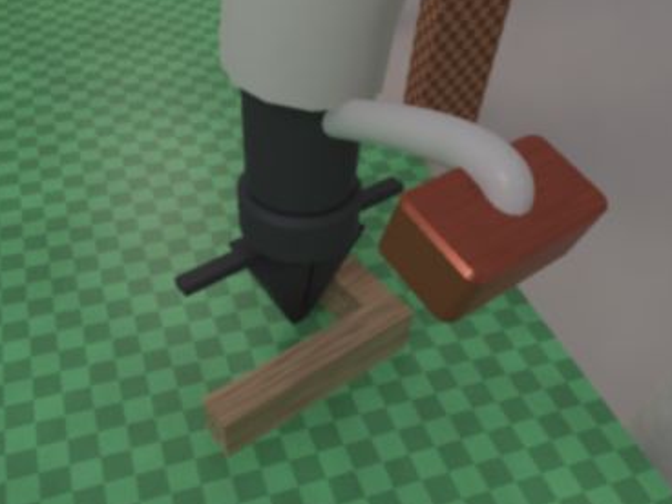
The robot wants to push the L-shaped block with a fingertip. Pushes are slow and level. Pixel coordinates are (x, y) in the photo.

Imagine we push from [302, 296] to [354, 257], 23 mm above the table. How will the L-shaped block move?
It slides, and turns clockwise by about 5° (seen from above).

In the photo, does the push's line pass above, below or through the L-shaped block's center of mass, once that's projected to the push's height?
Above it

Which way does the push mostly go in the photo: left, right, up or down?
right
